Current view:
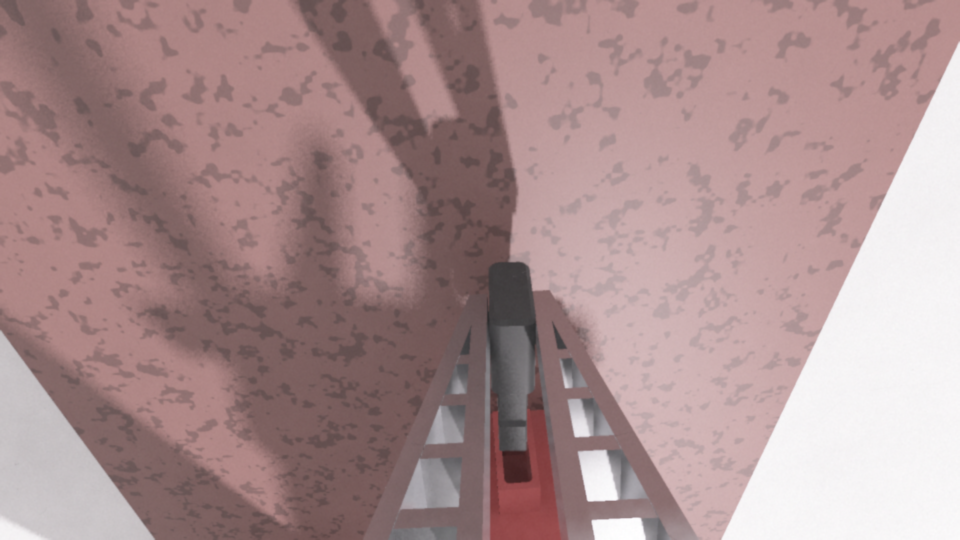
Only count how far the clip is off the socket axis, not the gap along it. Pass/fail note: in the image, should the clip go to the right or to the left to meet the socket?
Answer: To the right
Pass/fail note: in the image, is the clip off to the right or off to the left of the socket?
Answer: Off to the left
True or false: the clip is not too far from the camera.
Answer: True
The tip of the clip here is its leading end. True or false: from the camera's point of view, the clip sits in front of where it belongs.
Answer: True
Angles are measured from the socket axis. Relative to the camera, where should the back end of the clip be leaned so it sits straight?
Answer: Toward the camera
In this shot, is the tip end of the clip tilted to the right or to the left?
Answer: It's tilted to the left.
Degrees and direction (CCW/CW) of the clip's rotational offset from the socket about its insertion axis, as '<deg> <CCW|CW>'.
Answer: 2 CW
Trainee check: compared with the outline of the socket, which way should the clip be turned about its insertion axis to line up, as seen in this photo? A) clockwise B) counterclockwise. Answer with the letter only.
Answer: B
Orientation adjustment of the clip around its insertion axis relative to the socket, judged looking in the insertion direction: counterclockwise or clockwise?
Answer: counterclockwise
